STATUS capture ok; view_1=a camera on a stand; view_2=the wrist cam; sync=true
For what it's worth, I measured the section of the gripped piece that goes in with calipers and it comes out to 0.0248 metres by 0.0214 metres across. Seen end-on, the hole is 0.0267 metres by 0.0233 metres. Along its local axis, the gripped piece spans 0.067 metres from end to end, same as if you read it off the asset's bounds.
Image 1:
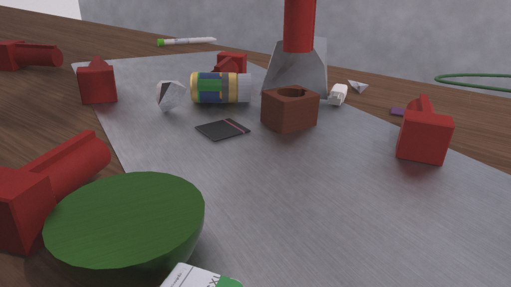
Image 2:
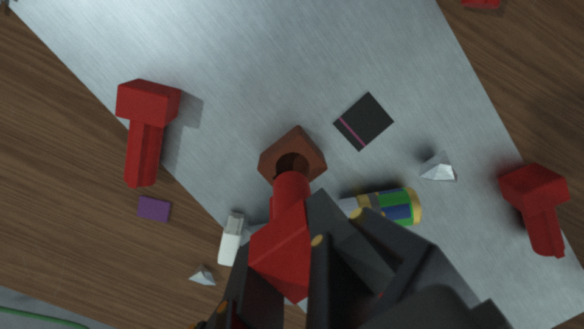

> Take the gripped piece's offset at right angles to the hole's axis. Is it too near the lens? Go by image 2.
Yes
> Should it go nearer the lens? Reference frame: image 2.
No
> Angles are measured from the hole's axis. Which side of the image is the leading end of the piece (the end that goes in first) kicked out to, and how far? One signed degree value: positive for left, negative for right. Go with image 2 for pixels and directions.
1.7°
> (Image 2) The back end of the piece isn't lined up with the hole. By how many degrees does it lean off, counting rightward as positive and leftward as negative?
+1.7°
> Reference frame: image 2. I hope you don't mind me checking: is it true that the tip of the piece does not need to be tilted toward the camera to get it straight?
Yes
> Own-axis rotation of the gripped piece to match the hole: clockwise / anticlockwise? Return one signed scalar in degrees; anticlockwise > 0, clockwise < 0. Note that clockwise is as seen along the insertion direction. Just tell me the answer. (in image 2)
0.0
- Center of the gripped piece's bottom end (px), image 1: (296, 51)
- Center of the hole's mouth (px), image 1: (290, 92)
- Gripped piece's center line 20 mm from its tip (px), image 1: (298, 23)
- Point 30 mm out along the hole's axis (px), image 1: (294, 55)
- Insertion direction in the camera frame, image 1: [-0.04, 0.89, 0.45]
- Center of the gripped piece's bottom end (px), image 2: (291, 187)
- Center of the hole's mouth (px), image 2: (292, 168)
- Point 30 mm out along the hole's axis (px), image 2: (293, 187)
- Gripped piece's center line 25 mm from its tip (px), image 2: (293, 211)
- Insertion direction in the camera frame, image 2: [-0.02, -0.35, 0.93]
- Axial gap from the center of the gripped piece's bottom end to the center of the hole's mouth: 33.4 mm
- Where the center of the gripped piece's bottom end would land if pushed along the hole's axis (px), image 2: (290, 166)
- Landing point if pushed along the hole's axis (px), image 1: (292, 93)
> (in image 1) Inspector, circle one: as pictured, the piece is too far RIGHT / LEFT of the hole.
Right
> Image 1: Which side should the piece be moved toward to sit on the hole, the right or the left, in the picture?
left
